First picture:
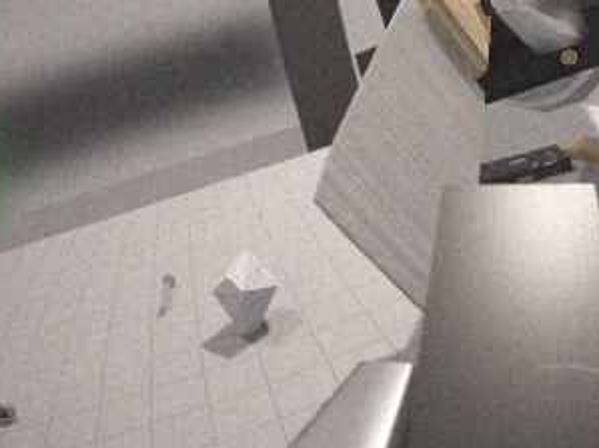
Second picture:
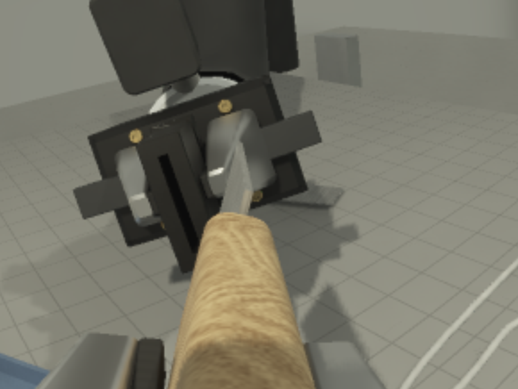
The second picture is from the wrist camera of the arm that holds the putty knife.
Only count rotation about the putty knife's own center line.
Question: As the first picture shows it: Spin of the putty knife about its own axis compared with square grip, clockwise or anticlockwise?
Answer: anticlockwise
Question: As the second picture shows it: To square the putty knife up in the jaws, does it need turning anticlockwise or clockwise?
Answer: anticlockwise
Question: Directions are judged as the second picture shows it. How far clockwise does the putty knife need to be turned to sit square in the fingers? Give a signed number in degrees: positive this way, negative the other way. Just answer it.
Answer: -12
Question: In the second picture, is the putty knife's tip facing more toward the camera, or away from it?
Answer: away
